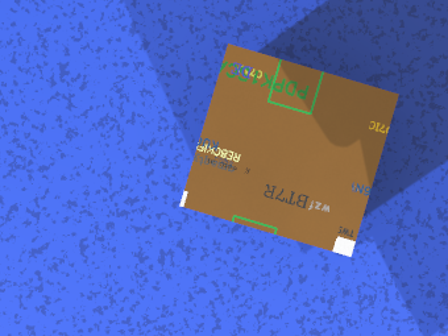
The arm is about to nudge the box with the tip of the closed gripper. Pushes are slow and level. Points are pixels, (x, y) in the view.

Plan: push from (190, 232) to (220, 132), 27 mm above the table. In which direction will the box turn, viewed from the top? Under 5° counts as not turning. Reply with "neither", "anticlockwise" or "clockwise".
clockwise

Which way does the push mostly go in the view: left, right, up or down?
up
